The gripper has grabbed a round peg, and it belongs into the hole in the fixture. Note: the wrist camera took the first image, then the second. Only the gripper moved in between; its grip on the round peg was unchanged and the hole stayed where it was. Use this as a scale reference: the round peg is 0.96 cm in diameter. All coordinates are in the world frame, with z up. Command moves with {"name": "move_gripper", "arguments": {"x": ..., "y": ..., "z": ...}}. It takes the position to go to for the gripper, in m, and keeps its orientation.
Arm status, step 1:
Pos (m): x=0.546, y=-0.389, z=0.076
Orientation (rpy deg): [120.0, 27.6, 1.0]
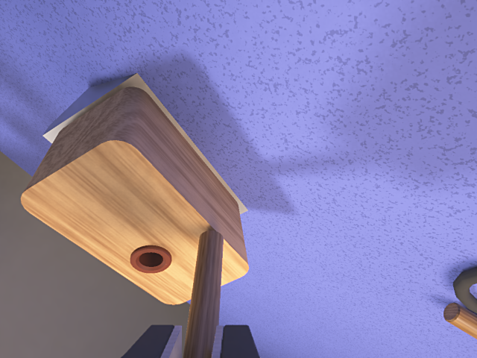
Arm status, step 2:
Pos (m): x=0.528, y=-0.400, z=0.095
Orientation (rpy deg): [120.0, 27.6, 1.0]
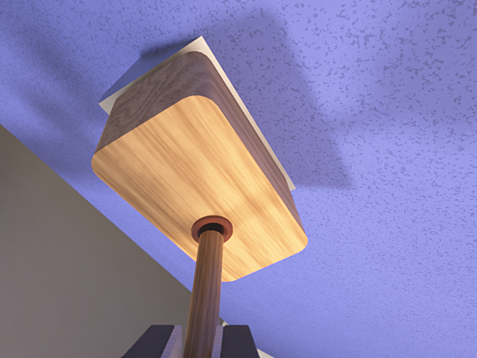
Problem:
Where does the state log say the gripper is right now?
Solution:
x=0.528, y=-0.400, z=0.095
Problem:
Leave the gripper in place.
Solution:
{"name": "move_gripper", "arguments": {"x": 0.528, "y": -0.400, "z": 0.095}}
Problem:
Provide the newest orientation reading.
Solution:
[120.0, 27.6, 1.0]
